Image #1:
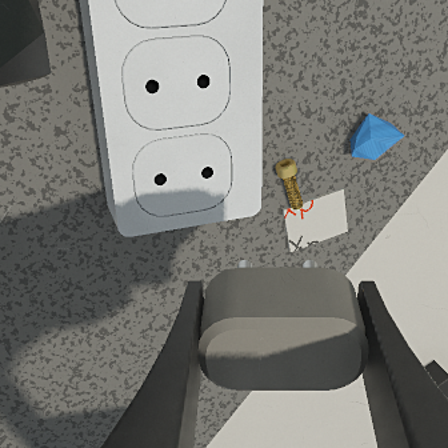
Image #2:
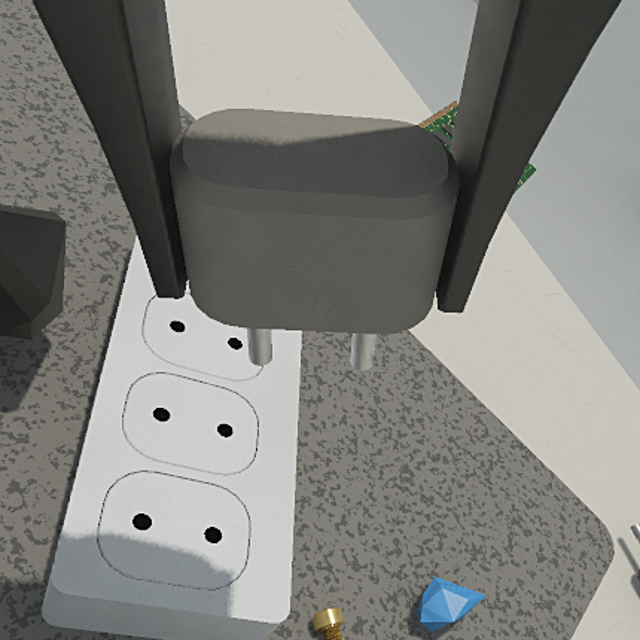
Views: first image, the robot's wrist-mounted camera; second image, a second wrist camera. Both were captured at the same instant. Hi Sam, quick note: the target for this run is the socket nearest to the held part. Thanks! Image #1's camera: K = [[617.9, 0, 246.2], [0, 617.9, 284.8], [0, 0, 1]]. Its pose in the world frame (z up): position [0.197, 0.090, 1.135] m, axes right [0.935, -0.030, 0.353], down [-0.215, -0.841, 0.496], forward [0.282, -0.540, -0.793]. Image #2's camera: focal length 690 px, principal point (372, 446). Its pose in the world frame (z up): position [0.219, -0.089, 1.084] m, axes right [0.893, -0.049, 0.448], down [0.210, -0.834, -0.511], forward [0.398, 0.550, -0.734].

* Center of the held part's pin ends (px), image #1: (277, 265)
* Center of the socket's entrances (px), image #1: (184, 176)
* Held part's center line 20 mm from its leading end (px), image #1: (279, 303)
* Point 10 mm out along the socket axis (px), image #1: (191, 185)
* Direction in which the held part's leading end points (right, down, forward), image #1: [0.01, -0.54, 0.84]
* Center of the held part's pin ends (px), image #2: (311, 361)
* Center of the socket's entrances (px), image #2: (178, 528)
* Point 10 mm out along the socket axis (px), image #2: (187, 512)
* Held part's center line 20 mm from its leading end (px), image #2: (313, 281)
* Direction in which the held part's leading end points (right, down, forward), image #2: [-0.09, 0.56, 0.83]
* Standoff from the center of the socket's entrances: 77 mm
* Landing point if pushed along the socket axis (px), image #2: (202, 531)
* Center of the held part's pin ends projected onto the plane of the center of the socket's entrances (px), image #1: (200, 172)
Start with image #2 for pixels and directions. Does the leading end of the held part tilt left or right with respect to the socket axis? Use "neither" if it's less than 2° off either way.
Right
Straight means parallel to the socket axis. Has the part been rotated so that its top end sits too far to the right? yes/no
no
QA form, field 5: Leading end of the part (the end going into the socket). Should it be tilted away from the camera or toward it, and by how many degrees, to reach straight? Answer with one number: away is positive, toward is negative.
-8°
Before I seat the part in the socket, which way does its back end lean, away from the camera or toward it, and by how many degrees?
Toward the camera, by 8 degrees.
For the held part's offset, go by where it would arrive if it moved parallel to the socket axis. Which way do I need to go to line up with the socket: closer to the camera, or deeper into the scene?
Closer to the camera.
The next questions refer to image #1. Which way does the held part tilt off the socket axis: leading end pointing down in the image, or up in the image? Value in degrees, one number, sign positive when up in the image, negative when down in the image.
0
